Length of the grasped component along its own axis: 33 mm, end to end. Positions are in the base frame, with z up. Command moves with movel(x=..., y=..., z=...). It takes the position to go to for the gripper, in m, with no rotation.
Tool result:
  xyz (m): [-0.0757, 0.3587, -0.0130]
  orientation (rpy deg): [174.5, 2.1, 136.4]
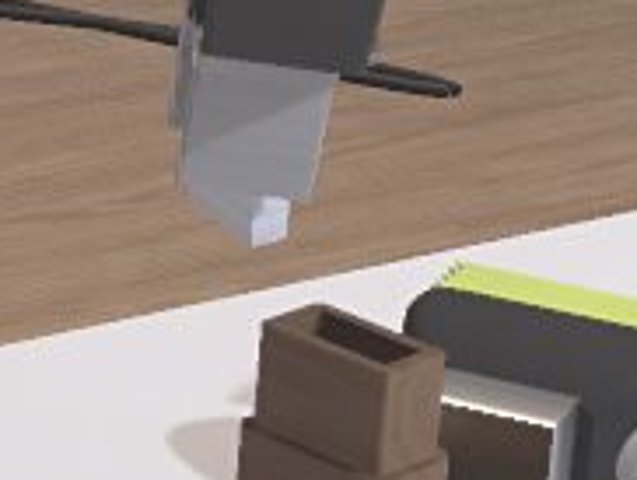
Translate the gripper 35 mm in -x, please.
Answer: movel(x=-0.1107, y=0.3587, z=-0.0130)
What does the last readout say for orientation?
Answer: [174.5, 2.1, 136.4]
